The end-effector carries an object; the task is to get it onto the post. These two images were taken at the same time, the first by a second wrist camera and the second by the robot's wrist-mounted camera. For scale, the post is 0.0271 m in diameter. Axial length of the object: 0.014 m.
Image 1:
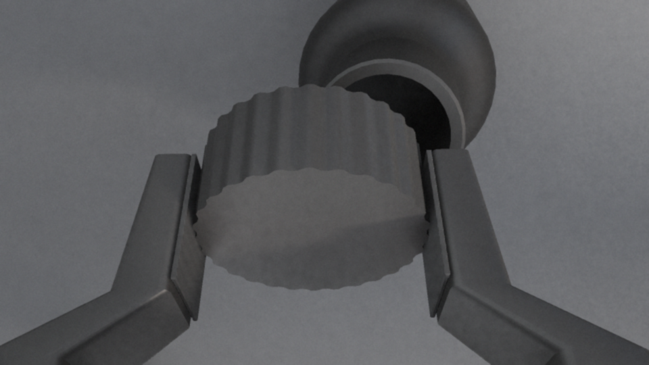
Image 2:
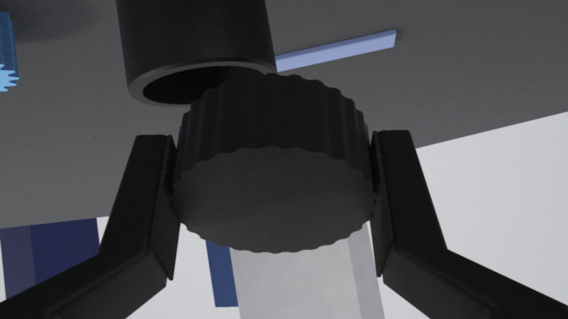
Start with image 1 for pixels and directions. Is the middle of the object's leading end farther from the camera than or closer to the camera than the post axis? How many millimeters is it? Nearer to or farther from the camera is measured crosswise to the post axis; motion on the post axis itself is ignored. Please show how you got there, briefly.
Image 1: leading end at (312, 161), post at (385, 137)
Image 2: leading end at (274, 140), post at (205, 87)
Let g be the gap along the axis, d the offset away from image 1's camera, and s the offset to the right in image 1
s ≈ -10.3 mm
In image 1 it looks 5.6 mm out along the axis: 0.34 g + 0.93 d + 0.14 s = 5.6
In image 2 it looks 11.1 mm out along the axis: 0.96 g - 0.28 d - 0.04 s = 11.1
Solving: g = 12.1 mm, d = 3.2 mm
Answer: 3.2 mm farther
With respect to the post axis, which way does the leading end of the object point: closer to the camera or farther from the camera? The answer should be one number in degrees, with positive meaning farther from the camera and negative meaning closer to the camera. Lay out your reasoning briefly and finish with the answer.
Leading end at (312, 161)
10 mm back along its center line: (312, 215)
If it were straight, that would be at (300, 188)
The difference has a component of 26.3 px farther from the camera
At about 6.09 px/mm, that's 26.3 / 6.09 = 4.3 mm
Its tail end leans asin(4.3 / 10) = 25° that way, so its leading end points closer to the camera
Answer: -25
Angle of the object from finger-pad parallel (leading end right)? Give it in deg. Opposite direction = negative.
0
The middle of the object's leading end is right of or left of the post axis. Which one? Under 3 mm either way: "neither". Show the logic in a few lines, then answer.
Leading end at (312, 161), post at (385, 137)
Gap along the axis ≈ 12.0 mm
Pushed straight on, it lands at (324, 135)
Its miss has a component of 59.0 px left
Scale that way ≈ 5.71 px/mm
Offset = 59.0 / 5.71 = 10.3 mm
Answer: Left
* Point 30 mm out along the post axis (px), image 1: (372, 218)
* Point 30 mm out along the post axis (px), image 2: (230, 251)
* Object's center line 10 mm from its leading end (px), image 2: (273, 187)
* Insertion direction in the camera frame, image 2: [-0.17, -0.98, 0.12]
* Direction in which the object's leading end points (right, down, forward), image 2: [-0.01, -0.81, 0.59]
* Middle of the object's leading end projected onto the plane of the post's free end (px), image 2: (263, 77)
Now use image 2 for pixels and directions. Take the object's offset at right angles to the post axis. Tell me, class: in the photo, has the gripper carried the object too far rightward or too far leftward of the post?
It has carried it too far rightward.
